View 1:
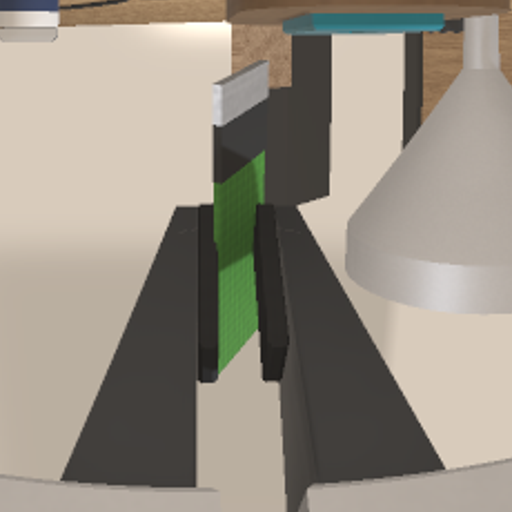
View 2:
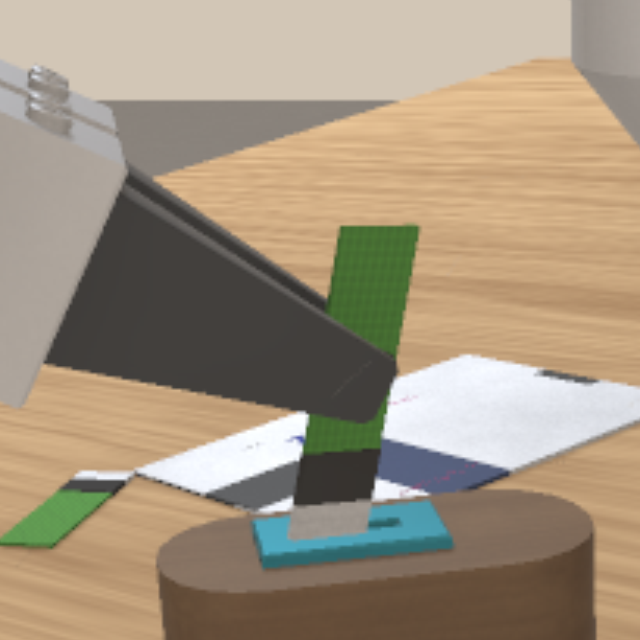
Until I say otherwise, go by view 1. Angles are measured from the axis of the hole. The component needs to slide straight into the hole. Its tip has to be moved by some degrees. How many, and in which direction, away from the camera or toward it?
13 degrees, away from the camera.
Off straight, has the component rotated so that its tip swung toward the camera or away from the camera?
Toward the camera
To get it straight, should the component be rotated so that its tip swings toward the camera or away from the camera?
Away from the camera
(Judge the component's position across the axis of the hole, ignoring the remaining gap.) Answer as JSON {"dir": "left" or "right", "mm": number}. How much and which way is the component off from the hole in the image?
{"dir": "left", "mm": 11.4}
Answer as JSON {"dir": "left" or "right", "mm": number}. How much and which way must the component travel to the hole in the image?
{"dir": "right", "mm": 11.4}
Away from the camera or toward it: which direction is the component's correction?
Away from the camera.
